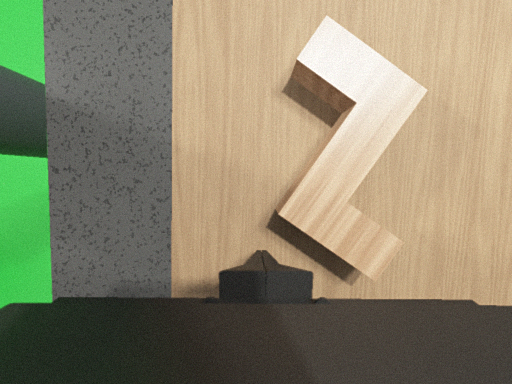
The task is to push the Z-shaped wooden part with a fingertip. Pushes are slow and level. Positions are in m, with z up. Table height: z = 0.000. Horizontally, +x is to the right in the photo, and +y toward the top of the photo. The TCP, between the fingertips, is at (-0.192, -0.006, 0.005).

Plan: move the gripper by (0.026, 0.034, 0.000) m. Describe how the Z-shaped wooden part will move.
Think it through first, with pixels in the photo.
The push goes from (261, 256) to (311, 193).
In the photo, it goes mostly up.
The center of mass is at (344, 154). Projected to the push's height, it's at (340, 155).
The push's line passes through the center of mass.
Pushing up, through the center of mass, slides it with almost no turn.
Answer: It slides along with almost no turn.
